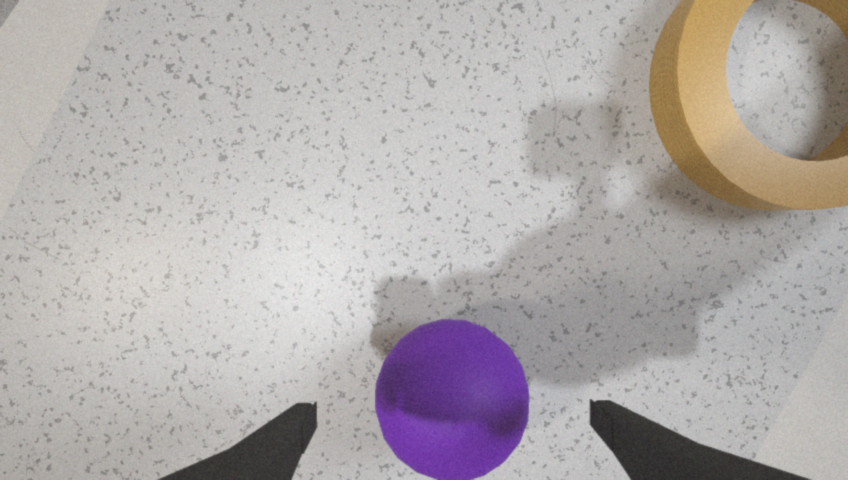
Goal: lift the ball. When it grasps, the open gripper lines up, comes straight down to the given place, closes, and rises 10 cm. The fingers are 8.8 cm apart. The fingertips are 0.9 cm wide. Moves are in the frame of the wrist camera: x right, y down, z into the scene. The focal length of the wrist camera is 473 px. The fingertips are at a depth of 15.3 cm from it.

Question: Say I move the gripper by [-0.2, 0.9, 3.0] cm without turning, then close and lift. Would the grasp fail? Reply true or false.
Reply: false

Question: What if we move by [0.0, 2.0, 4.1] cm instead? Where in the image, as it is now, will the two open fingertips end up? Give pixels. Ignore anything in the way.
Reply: [339, 425] and [554, 423]

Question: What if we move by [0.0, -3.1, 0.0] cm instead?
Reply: [317, 317] and [589, 315]
